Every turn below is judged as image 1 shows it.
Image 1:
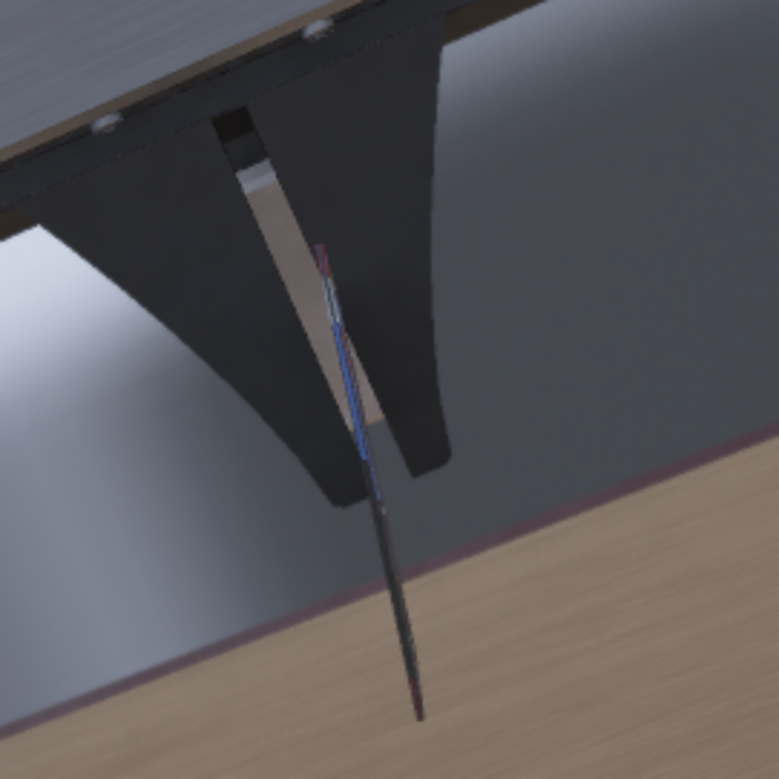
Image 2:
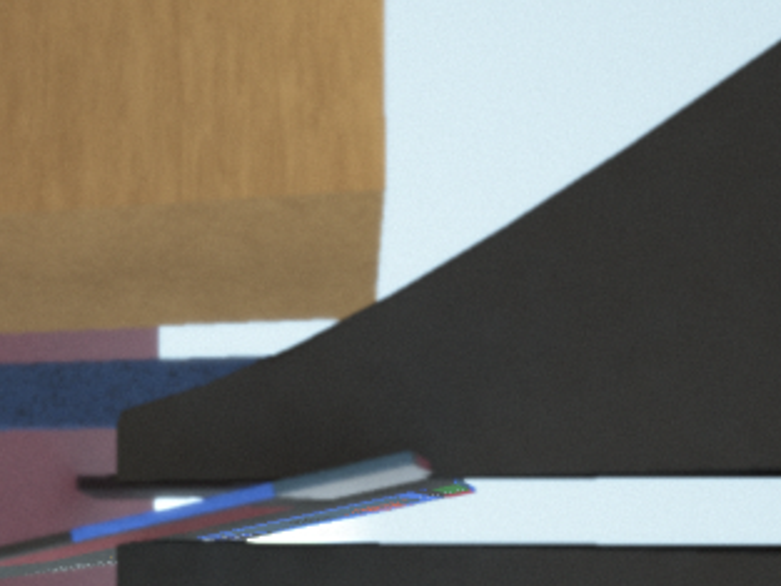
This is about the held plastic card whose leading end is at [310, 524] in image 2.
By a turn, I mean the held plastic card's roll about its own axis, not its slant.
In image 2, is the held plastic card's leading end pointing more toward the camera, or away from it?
away
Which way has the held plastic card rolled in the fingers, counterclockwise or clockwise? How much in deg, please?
clockwise, 12°
